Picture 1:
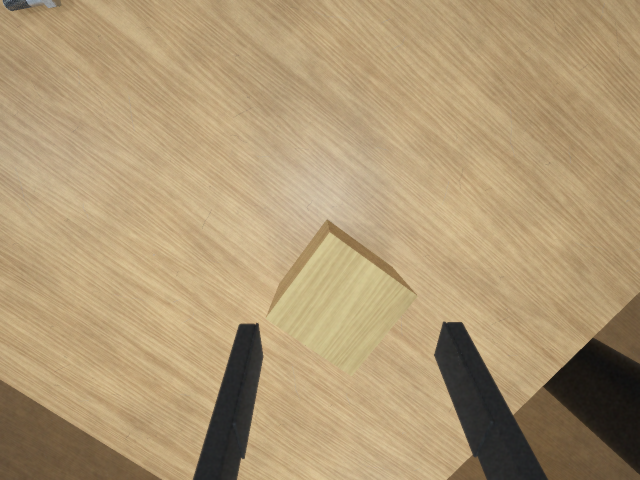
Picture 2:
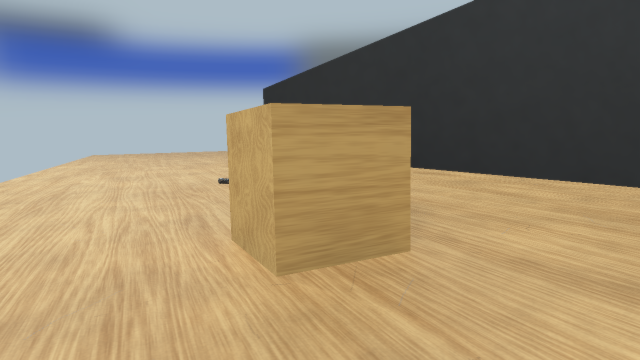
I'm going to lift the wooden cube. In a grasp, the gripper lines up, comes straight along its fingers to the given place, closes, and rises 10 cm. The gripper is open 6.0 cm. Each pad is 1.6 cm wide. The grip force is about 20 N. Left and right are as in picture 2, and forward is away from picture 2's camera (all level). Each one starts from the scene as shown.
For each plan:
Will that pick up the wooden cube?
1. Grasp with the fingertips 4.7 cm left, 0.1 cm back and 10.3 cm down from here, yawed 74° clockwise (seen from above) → No
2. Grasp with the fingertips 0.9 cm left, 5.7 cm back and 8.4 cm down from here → No
